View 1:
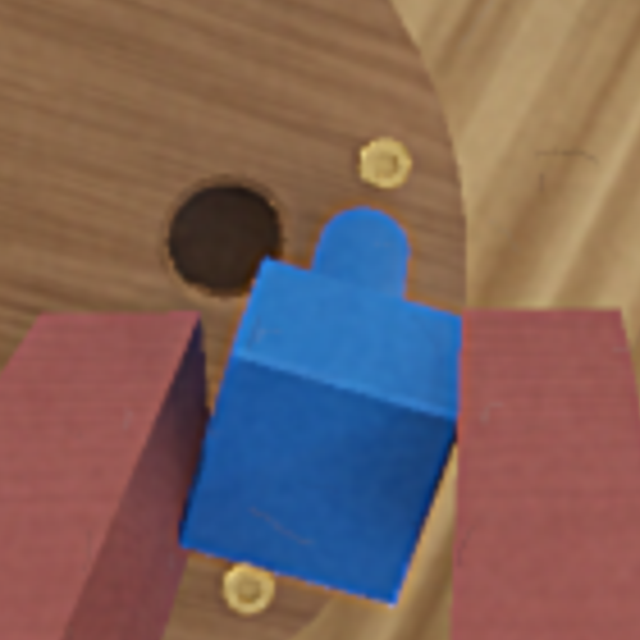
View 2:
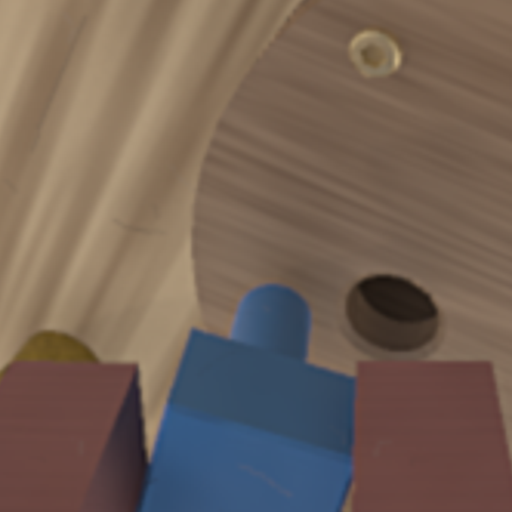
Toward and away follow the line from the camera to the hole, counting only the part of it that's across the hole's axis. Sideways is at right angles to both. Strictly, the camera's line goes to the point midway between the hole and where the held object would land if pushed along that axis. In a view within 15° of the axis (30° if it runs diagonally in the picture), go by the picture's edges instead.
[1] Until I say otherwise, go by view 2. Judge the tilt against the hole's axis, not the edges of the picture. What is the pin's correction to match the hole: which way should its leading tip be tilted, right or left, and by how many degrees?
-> Right, 7 degrees
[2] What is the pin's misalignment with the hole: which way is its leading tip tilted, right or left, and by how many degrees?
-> Left, 7 degrees
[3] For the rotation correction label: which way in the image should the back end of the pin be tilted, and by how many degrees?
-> Left, 7°
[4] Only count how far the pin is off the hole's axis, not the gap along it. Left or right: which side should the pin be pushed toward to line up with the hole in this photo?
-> right
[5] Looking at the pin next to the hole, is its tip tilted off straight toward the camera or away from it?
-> Its tip is tilted off away from the camera.
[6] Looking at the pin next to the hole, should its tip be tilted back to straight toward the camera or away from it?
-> Its tip should be tilted back toward the camera.
